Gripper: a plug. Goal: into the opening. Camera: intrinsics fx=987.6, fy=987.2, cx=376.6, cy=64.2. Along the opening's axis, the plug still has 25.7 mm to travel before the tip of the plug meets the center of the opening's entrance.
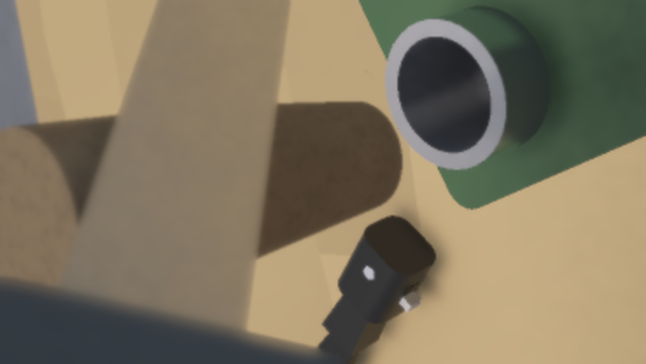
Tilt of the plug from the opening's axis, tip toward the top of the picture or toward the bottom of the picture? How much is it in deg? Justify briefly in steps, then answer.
Tip at (361, 155)
30 mm back along its center line: (134, 204)
If it were straight, that would be at (133, 244)
The difference has a component of 37.5 px toward the top of the picture
At about 11.14 px/mm, that's 37.5 / 11.14 = 3.4 mm
Its rear end leans asin(3.4 / 30) = 7° that way, so its tip points toward the bottom of the picture
Final answer: Down, 7°

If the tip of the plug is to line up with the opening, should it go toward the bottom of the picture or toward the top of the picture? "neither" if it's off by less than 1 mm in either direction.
Up

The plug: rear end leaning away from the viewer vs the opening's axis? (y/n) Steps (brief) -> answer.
If it were straight, the plug would be seen about 47° from end-on
It's seen about 44° from end-on
Its rear end leans 47 - 44 = 3° toward the viewer, so its tip points away from the viewer
Final answer: No

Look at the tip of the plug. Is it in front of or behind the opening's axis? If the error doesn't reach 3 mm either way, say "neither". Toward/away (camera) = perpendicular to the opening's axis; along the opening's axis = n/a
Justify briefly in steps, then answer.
Tip at (361, 155), opening at (442, 95)
Gap along the axis ≈ 25.7 mm
Pushed straight in, it lands at (495, 101)
Its miss has a component of 47.5 px toward the viewer
Scale that way ≈ 5.72 px/mm
Offset = 47.5 / 5.72 = 8.3 mm
Final answer: In front

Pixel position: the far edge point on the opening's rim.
(402, 110)

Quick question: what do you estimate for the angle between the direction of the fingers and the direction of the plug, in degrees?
49°

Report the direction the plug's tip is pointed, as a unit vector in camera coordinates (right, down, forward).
[0.66, -0.08, 0.75]

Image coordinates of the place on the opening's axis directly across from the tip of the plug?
(306, 144)
